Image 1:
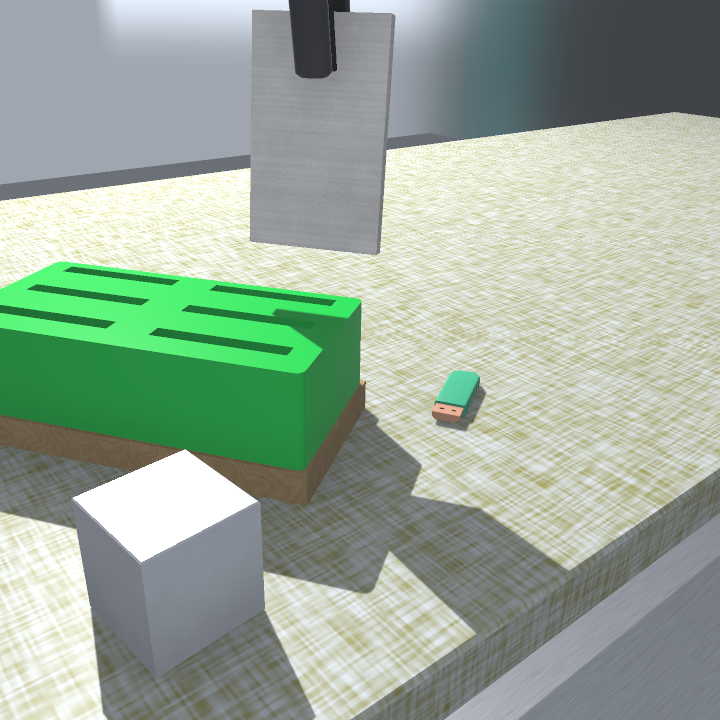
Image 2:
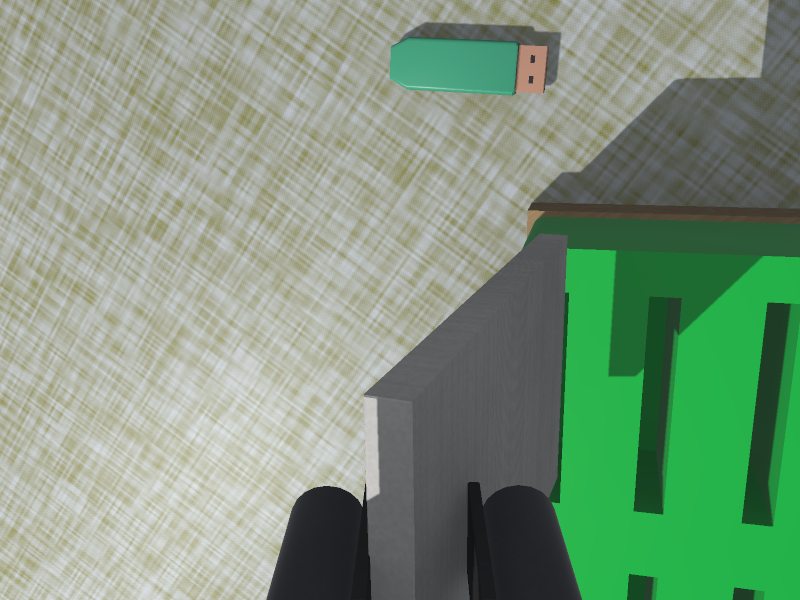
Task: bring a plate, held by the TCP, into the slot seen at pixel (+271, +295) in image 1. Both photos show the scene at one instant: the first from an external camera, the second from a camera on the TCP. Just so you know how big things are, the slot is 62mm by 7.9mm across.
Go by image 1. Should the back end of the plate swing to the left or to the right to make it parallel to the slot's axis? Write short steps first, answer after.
Tip at (313, 247)
50 mm back along its center line: (318, 132)
If it were straight, that would be at (313, 133)
The difference has a component of 5.5 px to the right
At about 2.33 px/mm, that's 5.5 / 2.33 = 2.4 mm
Its back end leans asin(2.4 / 50) = 3° that way, so its tip points to the left
Answer: left
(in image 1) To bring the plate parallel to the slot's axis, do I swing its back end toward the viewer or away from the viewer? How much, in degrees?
7 degrees toward
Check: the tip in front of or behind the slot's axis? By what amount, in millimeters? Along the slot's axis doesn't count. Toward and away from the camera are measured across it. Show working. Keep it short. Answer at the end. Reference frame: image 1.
Image 1: tip at (313, 247), slot at (271, 295)
Image 2: tip at (549, 360), slot at (549, 400)
Let g be the gap along the axis, d the offset away from image 1's camera, and s the offset to the right in image 1
s ≈ 19.9 mm
In image 1 it looks 21.2 mm out along the axis: 0.93 g + 0.36 d - 0.01 s = 21.2
In image 2 it looks -1.7 mm across the axis (right is positive): -0.88 d - 0.47 s = -1.7
Solving: g = 26.4 mm, d = -8.7 mm
Answer: 8.7 mm in front
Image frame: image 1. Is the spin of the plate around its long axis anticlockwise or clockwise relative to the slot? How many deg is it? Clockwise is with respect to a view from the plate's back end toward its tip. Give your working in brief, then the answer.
Across its tip, its midline runs from (252, 240) to (378, 254)
Matched to the slot, that would run from (252, 240) to (378, 254)
So it's rolled about 0°
Answer: 0 degrees
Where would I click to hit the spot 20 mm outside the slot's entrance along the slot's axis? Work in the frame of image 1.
(270, 254)
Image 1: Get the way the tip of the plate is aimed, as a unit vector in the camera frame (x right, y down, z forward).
[-0.06, 0.95, 0.31]
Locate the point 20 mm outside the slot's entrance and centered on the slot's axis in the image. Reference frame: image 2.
(544, 432)
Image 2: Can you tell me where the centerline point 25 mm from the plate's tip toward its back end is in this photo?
(524, 400)
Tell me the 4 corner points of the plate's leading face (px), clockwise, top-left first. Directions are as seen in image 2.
(539, 233), (567, 235), (557, 477), (532, 473)
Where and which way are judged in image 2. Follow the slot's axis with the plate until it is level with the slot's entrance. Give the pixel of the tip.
(555, 325)
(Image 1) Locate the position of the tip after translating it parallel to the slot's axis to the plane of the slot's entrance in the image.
(314, 301)
